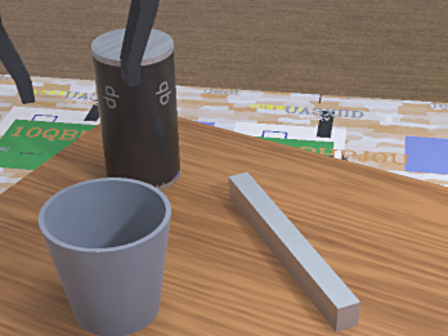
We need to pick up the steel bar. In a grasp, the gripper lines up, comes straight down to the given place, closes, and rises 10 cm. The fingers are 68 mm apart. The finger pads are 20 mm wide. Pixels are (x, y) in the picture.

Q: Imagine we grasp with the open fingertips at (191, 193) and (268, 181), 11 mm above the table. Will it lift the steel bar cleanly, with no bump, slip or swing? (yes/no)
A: no
